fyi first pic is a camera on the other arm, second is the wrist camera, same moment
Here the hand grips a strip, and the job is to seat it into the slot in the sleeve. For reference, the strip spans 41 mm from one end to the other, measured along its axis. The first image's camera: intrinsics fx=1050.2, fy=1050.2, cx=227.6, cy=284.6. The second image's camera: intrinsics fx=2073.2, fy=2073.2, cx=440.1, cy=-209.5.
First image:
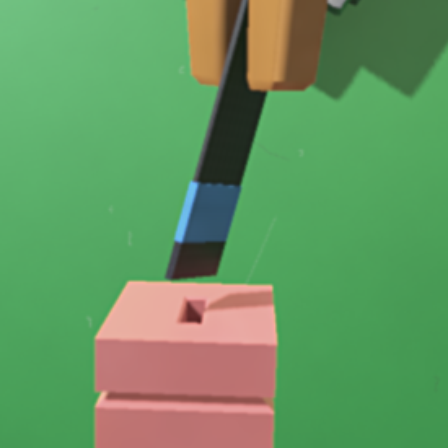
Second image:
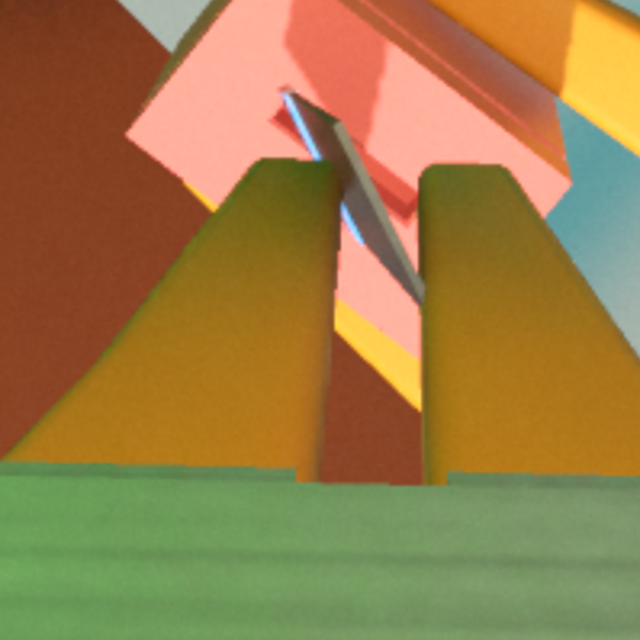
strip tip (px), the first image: [191, 277]
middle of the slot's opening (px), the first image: [193, 309]
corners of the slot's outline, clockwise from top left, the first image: [187, 296], [206, 297], [201, 323], [179, 322]
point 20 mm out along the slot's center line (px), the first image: [198, 111]
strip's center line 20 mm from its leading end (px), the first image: [244, 88]
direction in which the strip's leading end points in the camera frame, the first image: [-0.27, 0.94, 0.19]
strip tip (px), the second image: [316, 155]
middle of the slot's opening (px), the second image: [349, 159]
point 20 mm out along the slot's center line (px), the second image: [333, 254]
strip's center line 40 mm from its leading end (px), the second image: [383, 218]
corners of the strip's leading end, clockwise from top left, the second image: [276, 89], [286, 83], [356, 222], [346, 228]
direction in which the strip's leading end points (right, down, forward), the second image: [-0.14, 0.10, 0.99]
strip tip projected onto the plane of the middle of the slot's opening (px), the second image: [319, 144]
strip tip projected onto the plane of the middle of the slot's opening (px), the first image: [191, 304]

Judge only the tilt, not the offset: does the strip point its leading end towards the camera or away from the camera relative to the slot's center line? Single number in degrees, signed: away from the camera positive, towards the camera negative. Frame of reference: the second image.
13

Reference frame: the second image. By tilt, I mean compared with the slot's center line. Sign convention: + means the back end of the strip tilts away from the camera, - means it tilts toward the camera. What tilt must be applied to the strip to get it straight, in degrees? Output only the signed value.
+13

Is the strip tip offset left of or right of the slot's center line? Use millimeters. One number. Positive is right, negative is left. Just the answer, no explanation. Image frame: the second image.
-2.2

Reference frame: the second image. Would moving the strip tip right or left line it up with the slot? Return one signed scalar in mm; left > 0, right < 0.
-2.2

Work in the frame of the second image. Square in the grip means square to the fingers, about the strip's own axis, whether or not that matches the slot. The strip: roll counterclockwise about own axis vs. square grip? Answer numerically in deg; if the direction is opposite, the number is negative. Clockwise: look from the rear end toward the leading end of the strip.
29

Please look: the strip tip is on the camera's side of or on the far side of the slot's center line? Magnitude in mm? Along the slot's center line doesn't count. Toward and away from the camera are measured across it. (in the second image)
camera's side, 0.6 mm

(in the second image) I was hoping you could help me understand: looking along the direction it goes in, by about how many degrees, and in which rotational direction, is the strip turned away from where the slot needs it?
25° clockwise

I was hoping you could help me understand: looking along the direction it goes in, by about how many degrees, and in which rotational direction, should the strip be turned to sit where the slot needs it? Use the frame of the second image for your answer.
25° counterclockwise

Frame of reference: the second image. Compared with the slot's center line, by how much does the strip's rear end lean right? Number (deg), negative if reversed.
6

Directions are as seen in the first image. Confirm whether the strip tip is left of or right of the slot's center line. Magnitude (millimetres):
left, 0.3 mm

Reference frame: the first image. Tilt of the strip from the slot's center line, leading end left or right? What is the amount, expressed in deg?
left, 14°
